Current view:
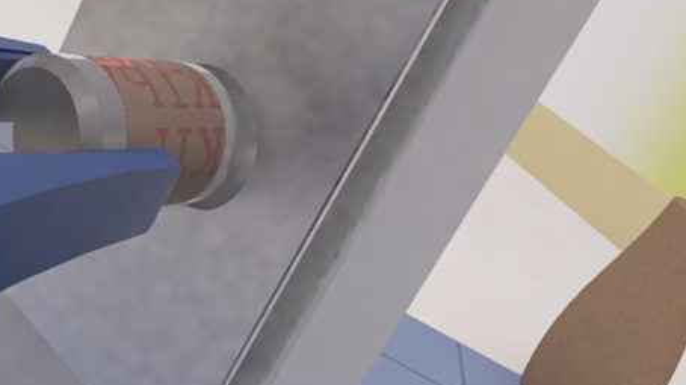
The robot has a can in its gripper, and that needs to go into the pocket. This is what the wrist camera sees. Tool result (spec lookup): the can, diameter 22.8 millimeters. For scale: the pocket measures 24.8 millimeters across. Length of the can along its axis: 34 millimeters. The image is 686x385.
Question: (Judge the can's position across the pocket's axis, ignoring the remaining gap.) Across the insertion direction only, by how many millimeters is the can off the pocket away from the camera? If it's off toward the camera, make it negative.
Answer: -1 mm

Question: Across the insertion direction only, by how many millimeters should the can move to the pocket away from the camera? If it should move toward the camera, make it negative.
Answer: +1 mm

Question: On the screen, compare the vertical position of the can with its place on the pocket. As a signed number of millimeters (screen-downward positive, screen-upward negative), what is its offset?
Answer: -1 mm

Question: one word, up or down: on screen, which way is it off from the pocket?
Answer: up
